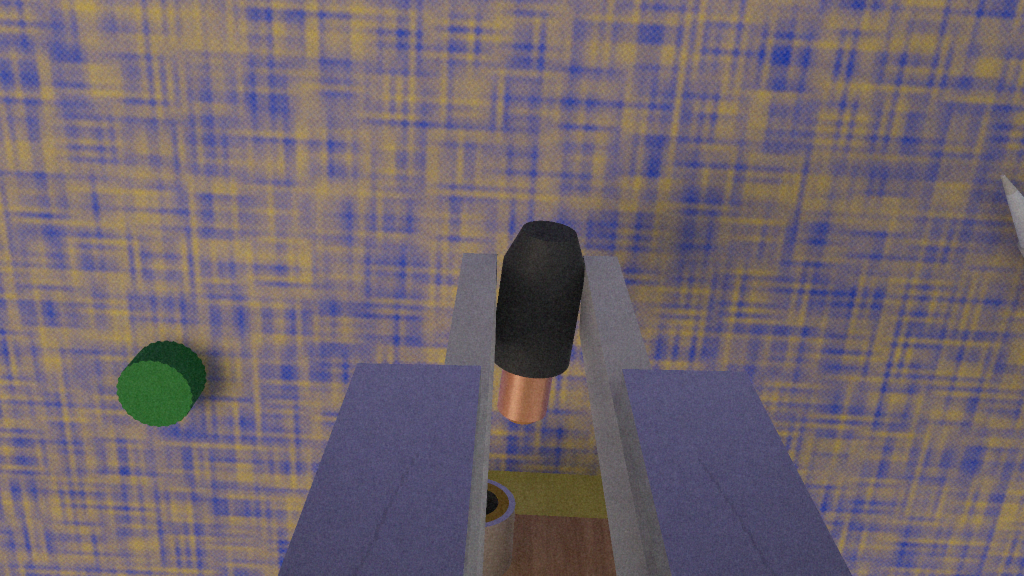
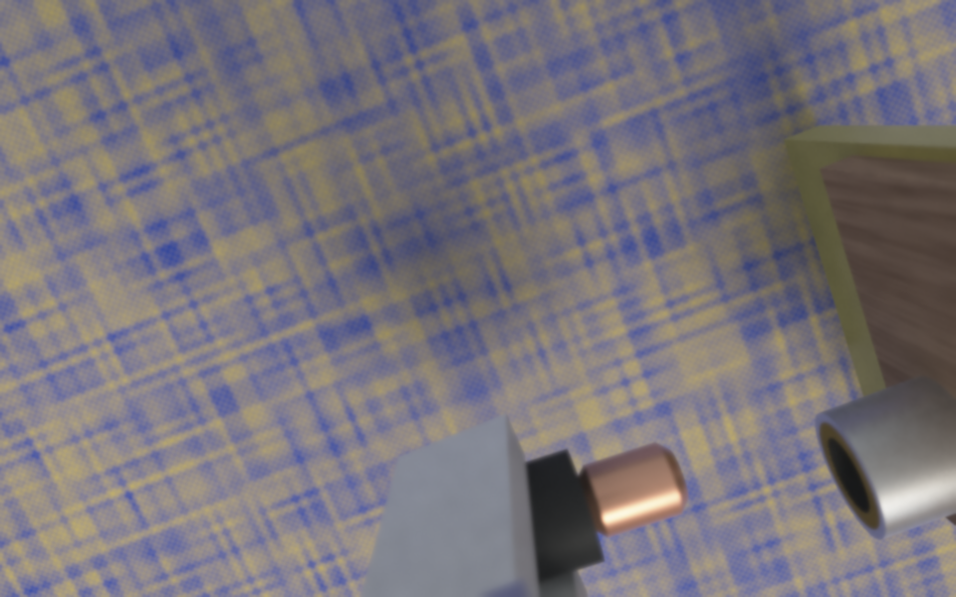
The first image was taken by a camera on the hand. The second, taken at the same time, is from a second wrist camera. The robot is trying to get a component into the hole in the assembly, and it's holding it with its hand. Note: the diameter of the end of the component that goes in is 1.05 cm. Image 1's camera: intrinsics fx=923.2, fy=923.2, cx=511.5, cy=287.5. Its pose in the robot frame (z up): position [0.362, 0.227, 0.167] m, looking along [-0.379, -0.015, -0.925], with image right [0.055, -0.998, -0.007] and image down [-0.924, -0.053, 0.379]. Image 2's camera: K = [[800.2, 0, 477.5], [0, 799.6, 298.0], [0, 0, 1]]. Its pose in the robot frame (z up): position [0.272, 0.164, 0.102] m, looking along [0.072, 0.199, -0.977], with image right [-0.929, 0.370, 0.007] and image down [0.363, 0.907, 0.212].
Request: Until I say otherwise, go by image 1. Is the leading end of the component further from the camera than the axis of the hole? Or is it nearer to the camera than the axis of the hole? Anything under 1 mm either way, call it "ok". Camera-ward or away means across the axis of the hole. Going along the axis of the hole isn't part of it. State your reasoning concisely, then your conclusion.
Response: Image 1: tip at (520, 414), hole at (472, 501)
Image 2: tip at (678, 474), hole at (848, 474)
Let g be the gap along the axis, d the offset away from image 1's camera, and s the offset to the right in image 1
s ≈ 9.3 mm
In image 1 it looks 18.3 mm out along the axis: 0.82 g + 0.58 d - 0.02 s = 18.3
In image 2 it looks -7.8 mm across the axis (down is positive): -0.53 d - 0.85 s = -7.8
Solving: g = 22.7 mm, d = -0.2 mm
Final answer: ok
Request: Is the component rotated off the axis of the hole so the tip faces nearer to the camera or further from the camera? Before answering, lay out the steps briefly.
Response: If it were straight, the component would be seen about 60° from end-on
It's seen about 57° from end-on
Its tail end leans 60 - 57 = 3° nearer to the camera, so its tip points further from the camera
Final answer: further
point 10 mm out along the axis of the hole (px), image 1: (474, 462)
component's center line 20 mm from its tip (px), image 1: (533, 331)
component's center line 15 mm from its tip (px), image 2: (578, 506)
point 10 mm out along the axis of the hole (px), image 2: (781, 498)
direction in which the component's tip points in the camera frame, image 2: [0.95, -0.31, -0.01]
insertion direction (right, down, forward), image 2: [0.93, -0.36, -0.07]
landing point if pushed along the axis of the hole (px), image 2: (830, 418)
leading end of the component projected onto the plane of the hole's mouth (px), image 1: (514, 504)
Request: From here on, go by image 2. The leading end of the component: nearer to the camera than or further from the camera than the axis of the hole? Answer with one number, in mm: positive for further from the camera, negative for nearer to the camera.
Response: -4.8
